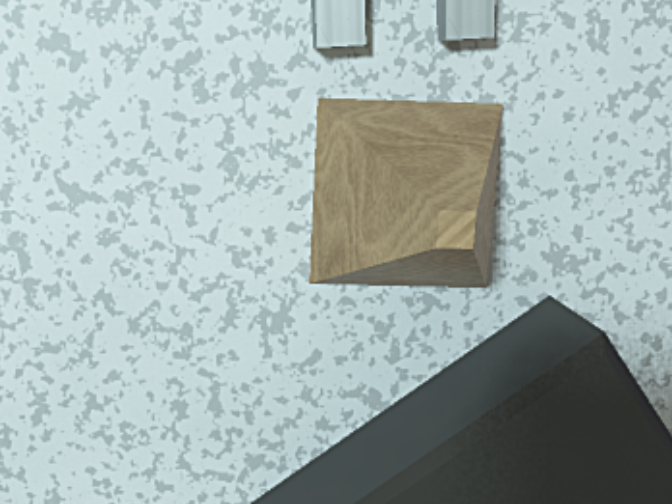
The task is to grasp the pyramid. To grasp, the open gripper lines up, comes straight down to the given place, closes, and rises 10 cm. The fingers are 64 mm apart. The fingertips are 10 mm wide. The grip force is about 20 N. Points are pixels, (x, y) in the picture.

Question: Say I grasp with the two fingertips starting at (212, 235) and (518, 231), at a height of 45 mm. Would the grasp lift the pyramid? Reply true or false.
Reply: true
